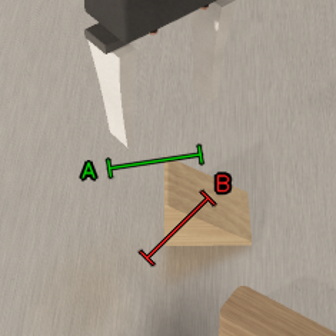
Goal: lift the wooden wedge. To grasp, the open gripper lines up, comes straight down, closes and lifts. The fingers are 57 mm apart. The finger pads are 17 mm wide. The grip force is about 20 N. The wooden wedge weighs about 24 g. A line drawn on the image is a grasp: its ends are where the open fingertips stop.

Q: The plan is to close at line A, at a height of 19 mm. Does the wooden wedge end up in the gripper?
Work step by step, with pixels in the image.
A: Open fingertips: (109, 168) and (200, 154)
Way in: clear.
Between the pads: nothing. They close 4 mm to the side of it.
Answer: No
